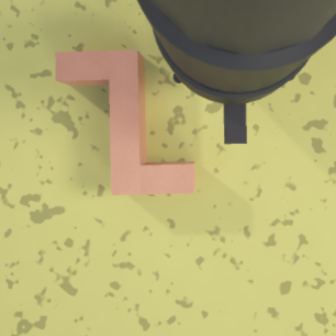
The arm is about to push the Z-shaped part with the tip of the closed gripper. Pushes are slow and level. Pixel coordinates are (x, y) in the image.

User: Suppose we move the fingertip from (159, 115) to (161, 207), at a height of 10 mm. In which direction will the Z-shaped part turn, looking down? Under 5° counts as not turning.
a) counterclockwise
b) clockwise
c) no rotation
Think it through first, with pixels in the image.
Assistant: In the image, it goes mostly down.
The center of mass is at (128, 123).
The push's line passes right of the center of mass.
Pushing down, right of the center of mass, turns it clockwise.
Answer: b
